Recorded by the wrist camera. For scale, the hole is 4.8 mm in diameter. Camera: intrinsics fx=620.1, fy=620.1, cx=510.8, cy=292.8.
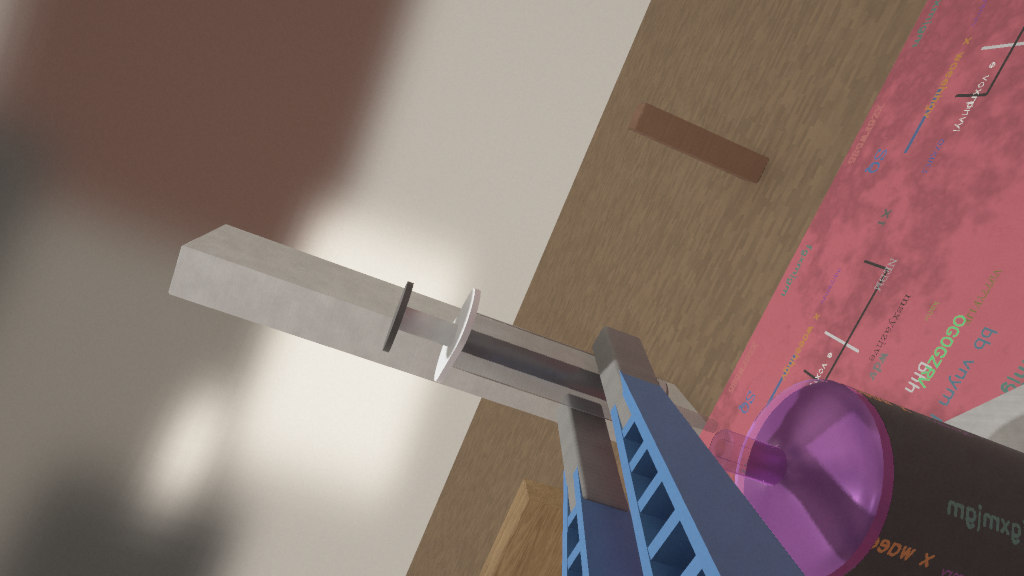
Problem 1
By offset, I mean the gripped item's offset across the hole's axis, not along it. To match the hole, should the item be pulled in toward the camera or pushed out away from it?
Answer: Pulled in
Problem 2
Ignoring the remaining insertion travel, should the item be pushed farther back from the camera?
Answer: No.
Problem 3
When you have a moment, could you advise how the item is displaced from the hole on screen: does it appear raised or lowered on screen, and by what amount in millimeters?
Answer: Raised, 4.8 mm
